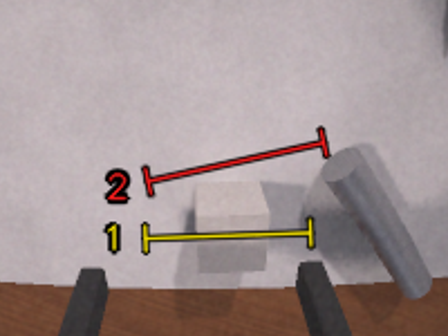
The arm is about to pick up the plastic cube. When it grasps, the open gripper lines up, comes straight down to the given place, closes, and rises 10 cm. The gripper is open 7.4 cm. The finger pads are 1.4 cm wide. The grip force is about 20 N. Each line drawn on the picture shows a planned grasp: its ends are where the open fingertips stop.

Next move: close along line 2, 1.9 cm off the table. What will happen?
The fingers miss it, and close on air.
